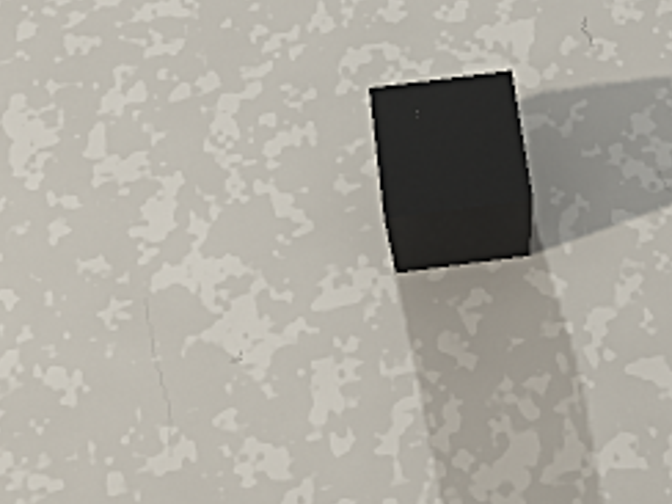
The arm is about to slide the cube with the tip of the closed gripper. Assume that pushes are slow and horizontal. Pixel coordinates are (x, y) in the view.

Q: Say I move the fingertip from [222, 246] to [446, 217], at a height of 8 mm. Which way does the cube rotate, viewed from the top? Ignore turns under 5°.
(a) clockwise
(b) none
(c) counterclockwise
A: c
